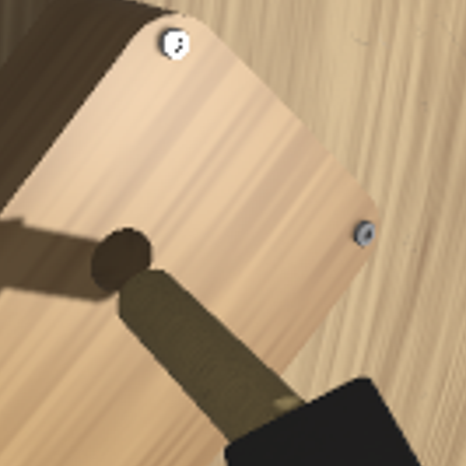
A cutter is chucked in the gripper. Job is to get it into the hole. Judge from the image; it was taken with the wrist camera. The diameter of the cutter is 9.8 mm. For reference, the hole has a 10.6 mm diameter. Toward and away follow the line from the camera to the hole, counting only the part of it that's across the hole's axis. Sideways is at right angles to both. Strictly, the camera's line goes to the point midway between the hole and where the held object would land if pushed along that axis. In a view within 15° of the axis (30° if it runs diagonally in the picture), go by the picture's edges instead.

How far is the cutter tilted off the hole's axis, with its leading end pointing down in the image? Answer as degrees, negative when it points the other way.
-3

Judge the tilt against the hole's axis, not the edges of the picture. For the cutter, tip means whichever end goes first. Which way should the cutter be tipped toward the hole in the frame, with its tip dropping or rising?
dropping

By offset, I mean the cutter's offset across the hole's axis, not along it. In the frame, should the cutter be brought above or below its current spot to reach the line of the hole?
Above

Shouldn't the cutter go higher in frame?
Yes

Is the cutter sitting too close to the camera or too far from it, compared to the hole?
Too far

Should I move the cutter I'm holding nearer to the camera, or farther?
I should move it nearer.

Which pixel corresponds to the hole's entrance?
(121, 260)

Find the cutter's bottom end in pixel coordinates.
(144, 296)

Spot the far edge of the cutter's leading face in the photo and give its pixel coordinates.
(159, 309)

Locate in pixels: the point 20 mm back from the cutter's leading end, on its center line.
(211, 364)

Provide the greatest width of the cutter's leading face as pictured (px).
53

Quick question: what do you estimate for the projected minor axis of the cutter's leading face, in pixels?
41

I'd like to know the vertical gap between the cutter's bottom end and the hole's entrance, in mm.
6.8

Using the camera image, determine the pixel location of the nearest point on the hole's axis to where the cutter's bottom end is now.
(142, 278)

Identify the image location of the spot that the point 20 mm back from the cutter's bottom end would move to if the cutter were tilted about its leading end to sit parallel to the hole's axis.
(215, 359)

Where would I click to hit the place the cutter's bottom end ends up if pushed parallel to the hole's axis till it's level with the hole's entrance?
(123, 278)
